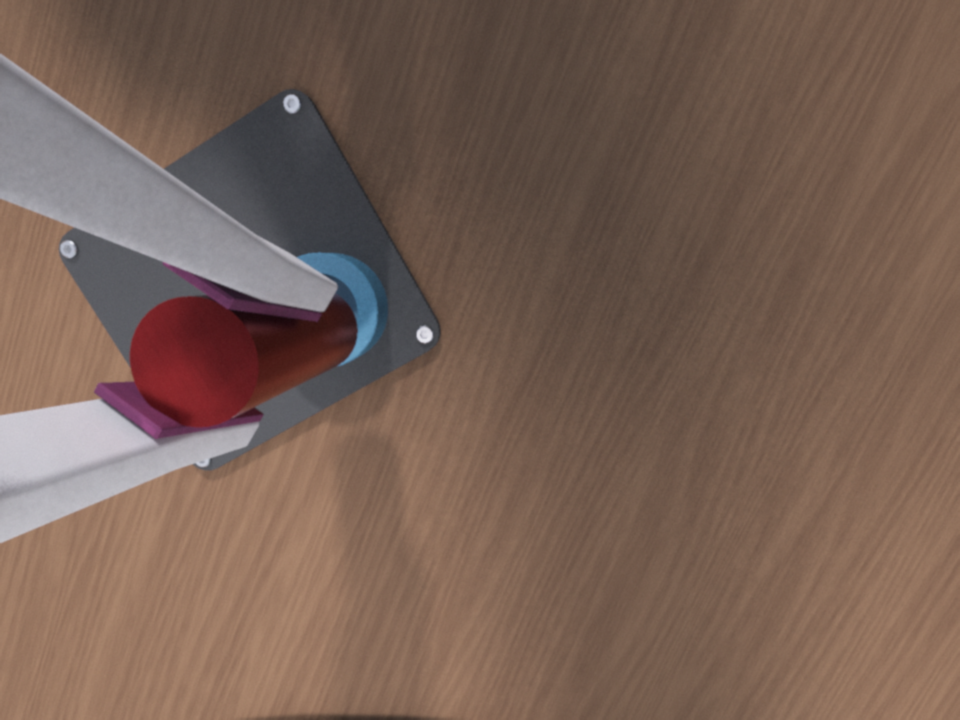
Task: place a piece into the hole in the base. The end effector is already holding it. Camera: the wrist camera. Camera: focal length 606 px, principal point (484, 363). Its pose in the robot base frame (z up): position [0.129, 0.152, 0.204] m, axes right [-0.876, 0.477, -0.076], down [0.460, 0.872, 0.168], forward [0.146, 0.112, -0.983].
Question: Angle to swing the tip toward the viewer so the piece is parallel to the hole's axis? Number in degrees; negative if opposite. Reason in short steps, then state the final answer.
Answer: If it were straight, the piece would be seen about 21° from end-on
It's seen about 20° from end-on
Its back end leans 21 - 20 = 1° toward the viewer, so its tip points away from the viewer
Final answer: 1

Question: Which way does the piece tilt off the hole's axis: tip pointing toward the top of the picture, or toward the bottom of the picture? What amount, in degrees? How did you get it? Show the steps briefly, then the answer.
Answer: Tip at (317, 329)
50 mm back along its center line: (233, 352)
If it were straight, that would be at (230, 358)
The difference has a component of 4.7 px toward the top of the picture
At about 5.05 px/mm, that's 4.7 / 5.05 = 0.9 mm
Its back end leans asin(0.9 / 50) = 1° that way, so its tip points toward the bottom of the picture
Final answer: Down, 1°

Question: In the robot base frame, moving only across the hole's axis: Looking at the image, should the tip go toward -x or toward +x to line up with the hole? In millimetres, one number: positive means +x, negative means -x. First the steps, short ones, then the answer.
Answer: Move toward the bottom of the picture ≈ -4.9 mm, along [0.22, 0.97, 0.00]
Move away from the viewer ≈ 4.7 mm, along [0.97, -0.22, 0.00]
x: -4.9 × 0.22 + 4.7 × 0.97 = 3.5 mm
Final answer: 3.5

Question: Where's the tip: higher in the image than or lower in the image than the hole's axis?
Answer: Lower

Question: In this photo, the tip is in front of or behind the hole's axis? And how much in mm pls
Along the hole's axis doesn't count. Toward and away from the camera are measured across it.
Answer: In front, 4.7 mm

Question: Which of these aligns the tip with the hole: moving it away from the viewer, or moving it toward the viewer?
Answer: Away

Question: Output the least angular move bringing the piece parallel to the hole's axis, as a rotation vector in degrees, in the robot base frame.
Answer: [-1, 1, 0]

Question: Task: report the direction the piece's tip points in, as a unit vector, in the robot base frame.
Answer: [0.03, 0.01, -1.00]

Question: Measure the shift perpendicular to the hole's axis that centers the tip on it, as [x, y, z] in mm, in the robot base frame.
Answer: [3.5, -5.8, 0.0]
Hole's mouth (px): (320, 311)
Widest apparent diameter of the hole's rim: 77 px
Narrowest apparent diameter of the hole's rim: 72 px
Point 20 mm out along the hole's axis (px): (296, 317)
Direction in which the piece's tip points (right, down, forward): [0.06, -0.14, 0.99]
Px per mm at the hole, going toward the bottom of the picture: 3.2
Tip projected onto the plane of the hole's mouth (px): (339, 322)
